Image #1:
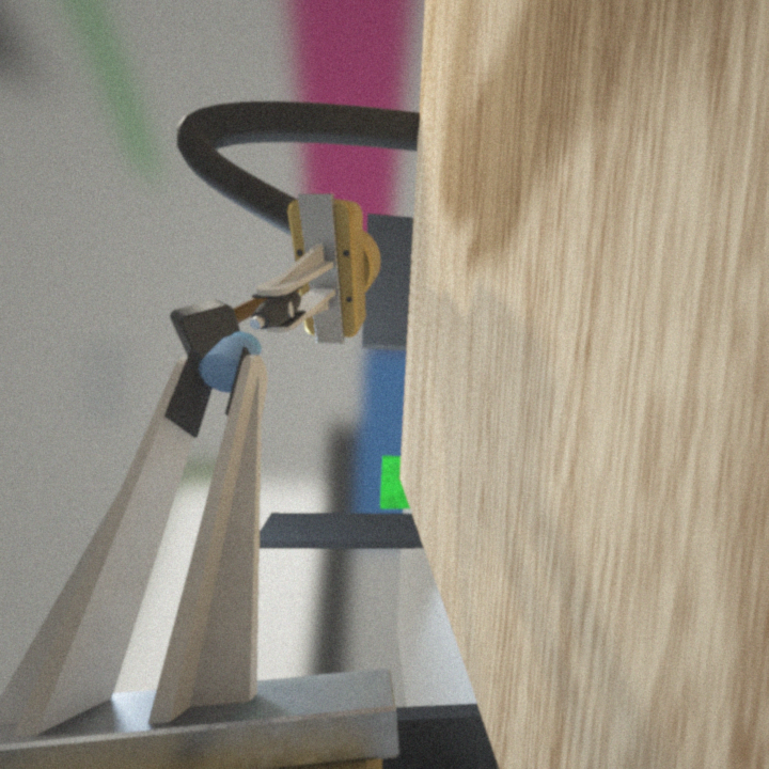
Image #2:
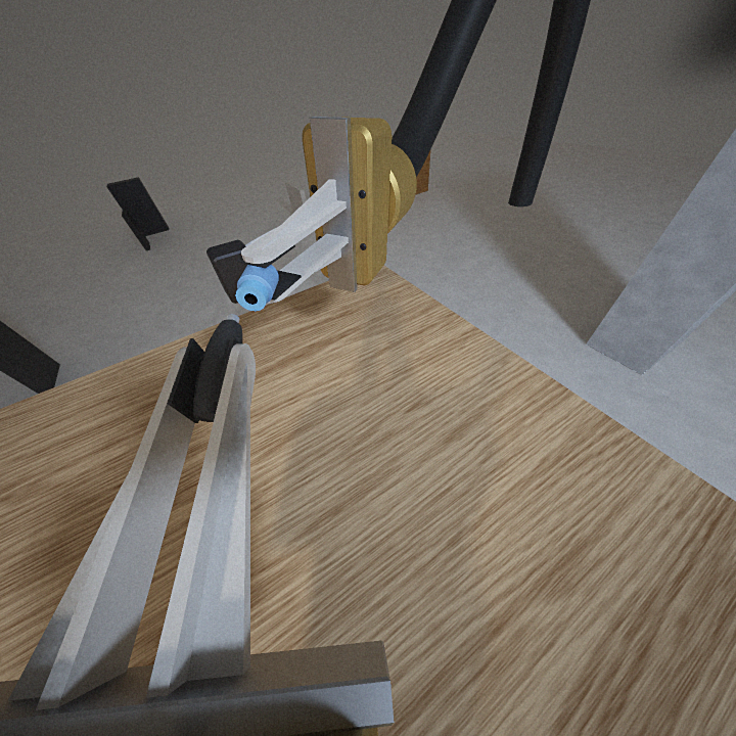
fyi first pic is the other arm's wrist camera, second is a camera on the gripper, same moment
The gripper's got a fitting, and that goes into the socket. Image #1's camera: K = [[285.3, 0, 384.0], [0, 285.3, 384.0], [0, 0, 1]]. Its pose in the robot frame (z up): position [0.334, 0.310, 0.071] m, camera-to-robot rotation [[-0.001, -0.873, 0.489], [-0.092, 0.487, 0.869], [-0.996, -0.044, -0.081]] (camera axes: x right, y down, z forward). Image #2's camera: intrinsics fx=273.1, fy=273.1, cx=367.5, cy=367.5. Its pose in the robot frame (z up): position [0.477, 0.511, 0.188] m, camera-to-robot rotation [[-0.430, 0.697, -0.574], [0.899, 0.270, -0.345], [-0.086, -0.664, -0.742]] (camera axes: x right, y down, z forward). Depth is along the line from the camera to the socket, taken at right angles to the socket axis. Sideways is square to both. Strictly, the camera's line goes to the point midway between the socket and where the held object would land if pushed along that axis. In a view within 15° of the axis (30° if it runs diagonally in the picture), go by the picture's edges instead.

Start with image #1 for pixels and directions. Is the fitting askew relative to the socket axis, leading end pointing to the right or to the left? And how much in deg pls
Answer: 9° left

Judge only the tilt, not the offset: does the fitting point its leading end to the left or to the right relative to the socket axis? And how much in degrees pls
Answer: 9° left

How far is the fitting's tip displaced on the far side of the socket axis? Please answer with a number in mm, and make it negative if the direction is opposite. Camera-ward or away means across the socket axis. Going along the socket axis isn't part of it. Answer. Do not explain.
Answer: -4.5
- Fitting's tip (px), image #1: (254, 324)
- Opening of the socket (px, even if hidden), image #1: (245, 346)
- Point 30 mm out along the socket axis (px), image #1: (265, 320)
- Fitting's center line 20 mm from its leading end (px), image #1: (274, 311)
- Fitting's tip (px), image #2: (233, 317)
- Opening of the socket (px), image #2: (251, 299)
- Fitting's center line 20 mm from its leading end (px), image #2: (223, 355)
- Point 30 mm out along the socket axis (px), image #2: (230, 342)
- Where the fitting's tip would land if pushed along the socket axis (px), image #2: (241, 302)
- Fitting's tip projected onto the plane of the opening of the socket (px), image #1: (245, 335)

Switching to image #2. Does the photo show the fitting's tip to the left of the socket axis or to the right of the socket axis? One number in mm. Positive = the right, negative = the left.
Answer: -3.0

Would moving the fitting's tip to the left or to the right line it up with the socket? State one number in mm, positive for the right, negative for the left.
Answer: 3.0
